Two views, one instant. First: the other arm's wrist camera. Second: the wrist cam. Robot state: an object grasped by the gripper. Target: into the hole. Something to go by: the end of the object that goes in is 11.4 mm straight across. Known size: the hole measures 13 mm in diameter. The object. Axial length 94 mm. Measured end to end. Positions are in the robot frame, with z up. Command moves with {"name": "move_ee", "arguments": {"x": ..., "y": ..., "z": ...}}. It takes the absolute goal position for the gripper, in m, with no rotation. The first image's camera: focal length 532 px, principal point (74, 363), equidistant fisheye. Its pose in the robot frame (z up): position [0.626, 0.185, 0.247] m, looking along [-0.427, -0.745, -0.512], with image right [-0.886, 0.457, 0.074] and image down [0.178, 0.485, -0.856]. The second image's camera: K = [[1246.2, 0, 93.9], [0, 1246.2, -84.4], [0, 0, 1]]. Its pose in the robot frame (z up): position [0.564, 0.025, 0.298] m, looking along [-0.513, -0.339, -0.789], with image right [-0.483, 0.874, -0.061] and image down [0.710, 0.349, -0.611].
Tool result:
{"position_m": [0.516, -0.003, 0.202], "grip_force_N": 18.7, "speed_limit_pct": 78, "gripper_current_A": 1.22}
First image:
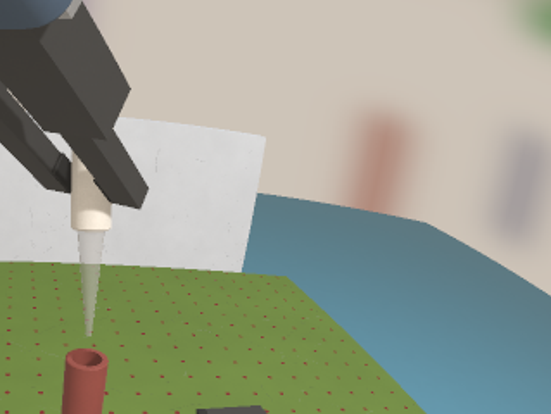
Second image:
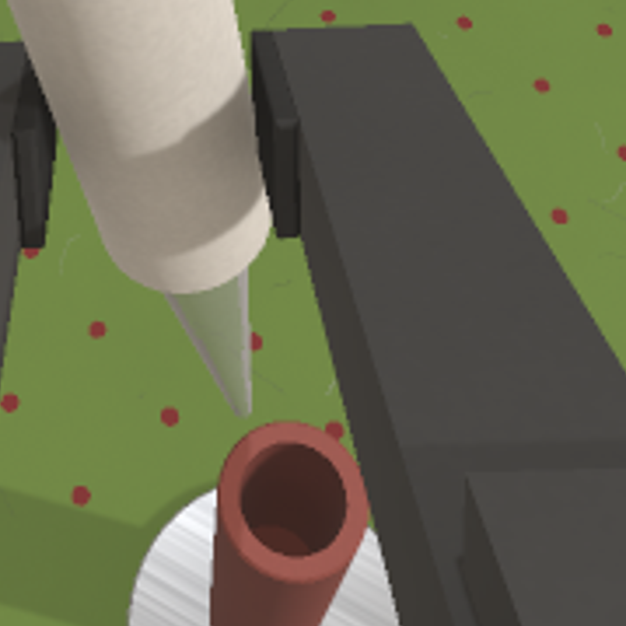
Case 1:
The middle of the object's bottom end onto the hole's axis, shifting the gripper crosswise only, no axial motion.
{"name": "move_ee", "arguments": {"x": 0.521, "y": 0.006, "z": 0.202}}
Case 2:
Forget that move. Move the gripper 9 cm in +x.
{"name": "move_ee", "arguments": {"x": 0.606, "y": -0.003, "z": 0.202}}
